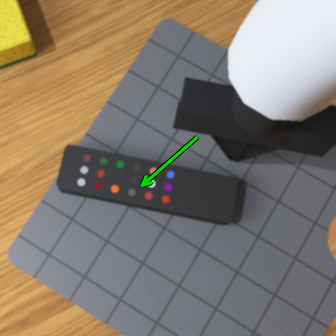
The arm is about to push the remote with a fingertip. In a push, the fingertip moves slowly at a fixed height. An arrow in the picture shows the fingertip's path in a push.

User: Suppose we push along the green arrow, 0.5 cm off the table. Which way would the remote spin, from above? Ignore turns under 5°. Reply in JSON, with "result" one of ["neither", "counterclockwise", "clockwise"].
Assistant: {"result": "neither"}
